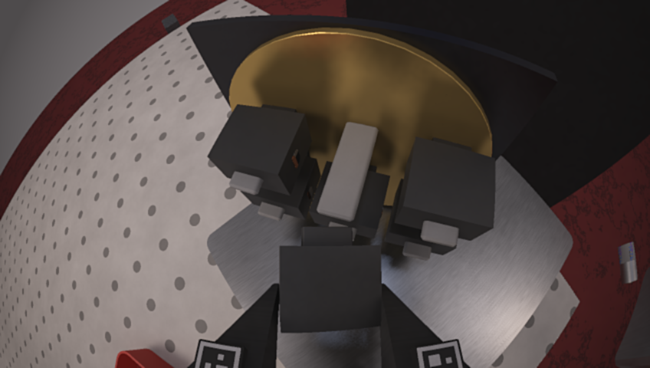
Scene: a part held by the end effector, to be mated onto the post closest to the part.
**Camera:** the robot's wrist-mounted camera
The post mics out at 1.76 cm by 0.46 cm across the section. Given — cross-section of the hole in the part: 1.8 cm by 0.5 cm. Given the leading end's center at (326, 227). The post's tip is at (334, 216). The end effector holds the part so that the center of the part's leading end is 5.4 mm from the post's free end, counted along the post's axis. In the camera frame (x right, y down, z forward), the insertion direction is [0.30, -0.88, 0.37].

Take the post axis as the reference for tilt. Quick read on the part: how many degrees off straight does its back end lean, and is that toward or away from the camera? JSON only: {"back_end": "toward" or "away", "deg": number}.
{"back_end": "away", "deg": 7}
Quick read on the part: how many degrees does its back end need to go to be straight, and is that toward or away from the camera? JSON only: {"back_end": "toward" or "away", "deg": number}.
{"back_end": "toward", "deg": 7}
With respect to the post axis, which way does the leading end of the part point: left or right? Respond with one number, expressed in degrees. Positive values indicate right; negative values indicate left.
-18
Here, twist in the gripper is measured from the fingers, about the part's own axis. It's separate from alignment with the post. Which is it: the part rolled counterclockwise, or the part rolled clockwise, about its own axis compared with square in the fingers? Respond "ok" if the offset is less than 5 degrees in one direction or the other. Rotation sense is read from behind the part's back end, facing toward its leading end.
clockwise
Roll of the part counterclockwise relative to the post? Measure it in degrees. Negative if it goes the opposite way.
-18
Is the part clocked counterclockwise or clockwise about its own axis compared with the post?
clockwise
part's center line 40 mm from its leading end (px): (327, 314)
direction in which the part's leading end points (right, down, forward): [-0.01, -0.96, 0.26]
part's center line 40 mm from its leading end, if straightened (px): (298, 312)
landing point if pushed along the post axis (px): (329, 216)
